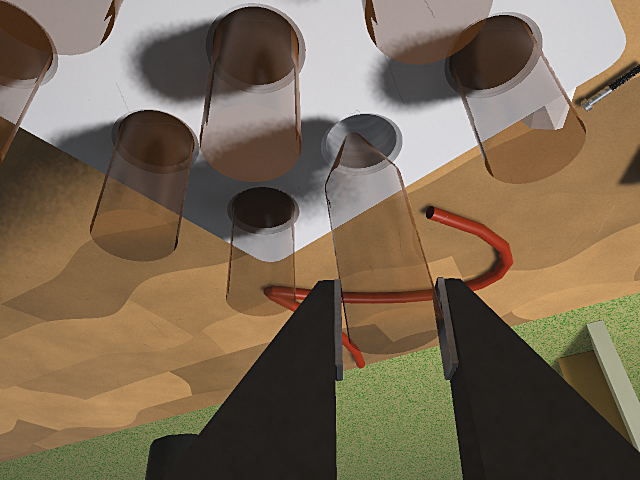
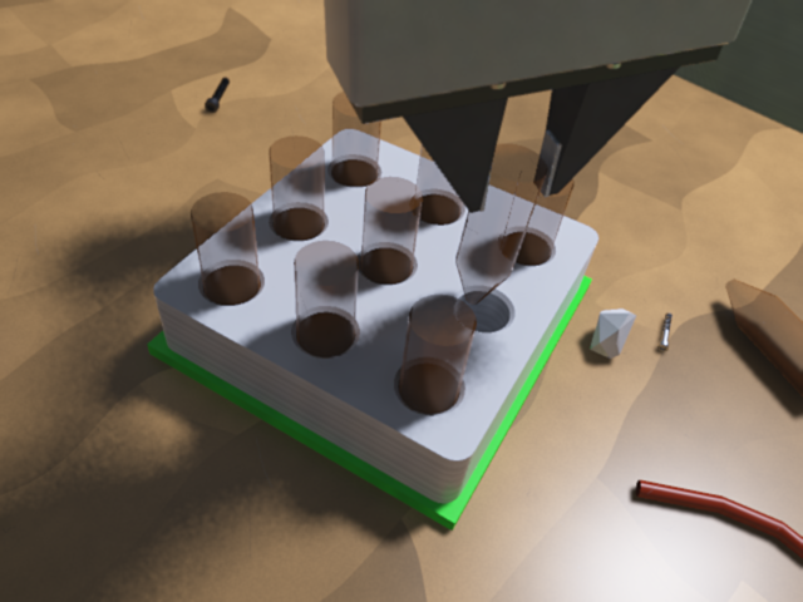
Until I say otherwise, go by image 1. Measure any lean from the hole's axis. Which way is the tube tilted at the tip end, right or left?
Left
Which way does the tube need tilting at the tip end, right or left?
Right
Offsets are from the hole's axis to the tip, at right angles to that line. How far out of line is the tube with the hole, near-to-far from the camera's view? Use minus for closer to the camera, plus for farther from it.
-4.4 mm
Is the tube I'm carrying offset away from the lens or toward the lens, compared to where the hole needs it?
It's offset toward the lens.
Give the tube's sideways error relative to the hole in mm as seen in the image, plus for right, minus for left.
-2.3 mm
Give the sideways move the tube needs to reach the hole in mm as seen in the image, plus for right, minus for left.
+2.3 mm
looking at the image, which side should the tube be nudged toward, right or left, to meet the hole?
right
